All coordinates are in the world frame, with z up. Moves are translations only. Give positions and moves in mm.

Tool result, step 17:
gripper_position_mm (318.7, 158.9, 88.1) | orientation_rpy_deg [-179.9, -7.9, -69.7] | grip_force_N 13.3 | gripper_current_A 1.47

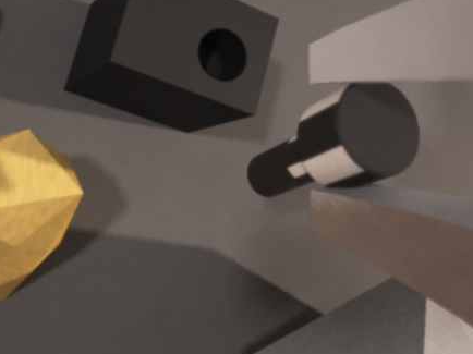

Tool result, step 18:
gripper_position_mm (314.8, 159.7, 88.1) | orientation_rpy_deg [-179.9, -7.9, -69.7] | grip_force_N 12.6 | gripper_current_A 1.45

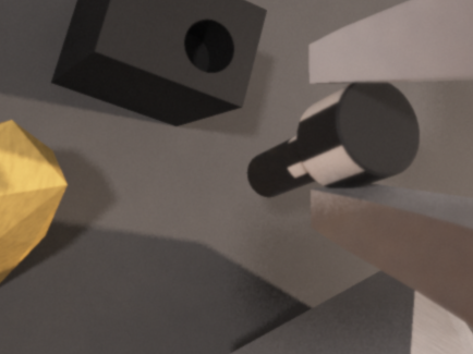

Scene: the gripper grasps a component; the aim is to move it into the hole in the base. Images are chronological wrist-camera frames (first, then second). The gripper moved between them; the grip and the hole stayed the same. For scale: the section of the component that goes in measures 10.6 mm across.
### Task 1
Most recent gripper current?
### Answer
1.45 A
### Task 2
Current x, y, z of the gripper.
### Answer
(314.8, 159.7, 88.1)
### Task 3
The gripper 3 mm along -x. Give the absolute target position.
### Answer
(311.8, 159.7, 88.1)
